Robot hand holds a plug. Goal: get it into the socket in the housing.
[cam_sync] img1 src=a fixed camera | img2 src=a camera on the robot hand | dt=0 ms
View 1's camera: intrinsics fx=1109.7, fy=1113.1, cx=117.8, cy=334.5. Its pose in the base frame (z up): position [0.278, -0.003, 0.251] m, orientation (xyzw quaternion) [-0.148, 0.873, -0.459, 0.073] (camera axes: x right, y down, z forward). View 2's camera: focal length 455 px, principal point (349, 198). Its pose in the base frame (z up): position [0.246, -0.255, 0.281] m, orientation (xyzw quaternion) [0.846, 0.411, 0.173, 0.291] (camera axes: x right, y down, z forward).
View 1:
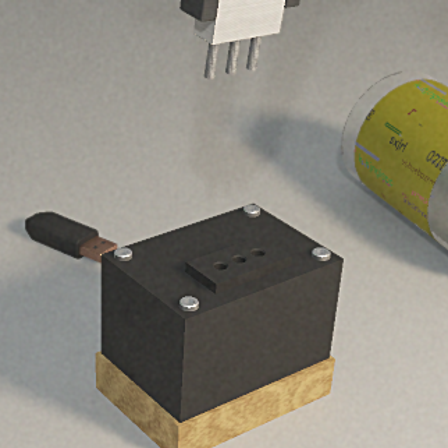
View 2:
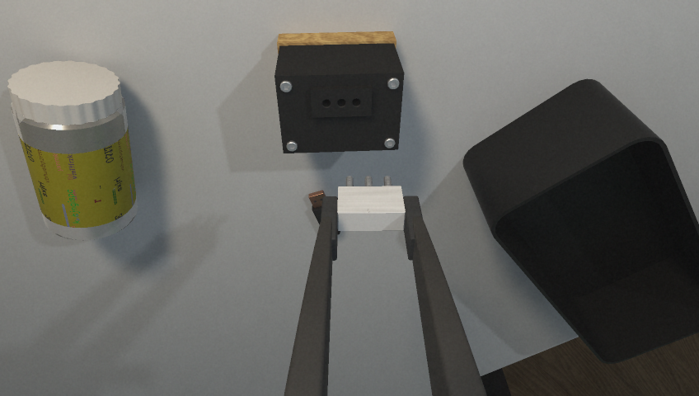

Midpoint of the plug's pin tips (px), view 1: (230, 72)
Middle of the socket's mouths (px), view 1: (239, 258)
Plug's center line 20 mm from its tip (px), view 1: (240, 6)
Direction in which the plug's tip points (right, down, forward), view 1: [-0.09, 0.80, 0.59]
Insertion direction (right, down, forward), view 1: [-0.01, 0.82, 0.57]
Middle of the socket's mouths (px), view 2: (341, 103)
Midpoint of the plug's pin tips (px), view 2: (368, 178)
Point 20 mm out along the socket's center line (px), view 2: (343, 122)
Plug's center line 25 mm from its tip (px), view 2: (370, 214)
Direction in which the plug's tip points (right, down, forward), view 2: [0.00, -0.58, 0.81]
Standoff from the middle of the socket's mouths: 66.4 mm
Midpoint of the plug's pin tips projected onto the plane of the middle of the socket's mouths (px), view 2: (357, 104)
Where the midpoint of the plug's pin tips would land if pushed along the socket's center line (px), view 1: (217, 265)

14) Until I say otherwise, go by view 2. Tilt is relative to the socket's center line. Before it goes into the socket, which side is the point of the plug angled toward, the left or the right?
It's angled toward the right.

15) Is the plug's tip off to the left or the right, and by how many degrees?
The right, 3°

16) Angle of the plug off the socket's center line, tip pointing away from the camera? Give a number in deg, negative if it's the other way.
4

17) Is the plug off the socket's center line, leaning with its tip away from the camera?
Yes

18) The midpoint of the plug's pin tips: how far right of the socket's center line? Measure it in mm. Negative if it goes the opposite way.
8.6

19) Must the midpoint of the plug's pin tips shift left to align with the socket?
Yes

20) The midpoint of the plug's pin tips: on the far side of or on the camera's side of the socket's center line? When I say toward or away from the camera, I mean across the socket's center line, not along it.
Far side

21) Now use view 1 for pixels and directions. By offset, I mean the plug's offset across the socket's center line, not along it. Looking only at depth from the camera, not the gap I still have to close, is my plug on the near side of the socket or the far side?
It's on the near side.

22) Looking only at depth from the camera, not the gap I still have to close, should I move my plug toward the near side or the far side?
Toward the far side.

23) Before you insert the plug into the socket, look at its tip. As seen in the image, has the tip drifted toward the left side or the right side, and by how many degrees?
The left side, 5 degrees

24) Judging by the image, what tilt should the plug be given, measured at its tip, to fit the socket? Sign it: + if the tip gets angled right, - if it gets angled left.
5°
